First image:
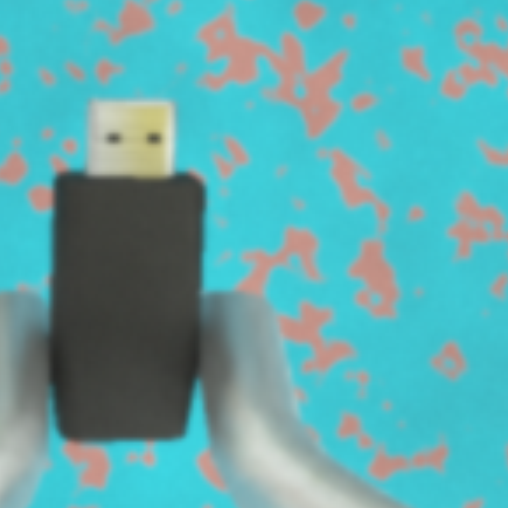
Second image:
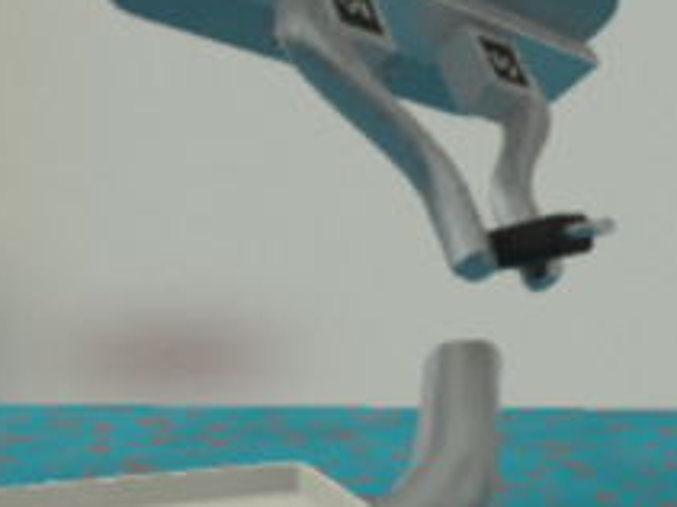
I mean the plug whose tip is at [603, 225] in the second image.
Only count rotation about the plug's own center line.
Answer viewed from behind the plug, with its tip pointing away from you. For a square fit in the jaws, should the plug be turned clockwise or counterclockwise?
Counterclockwise
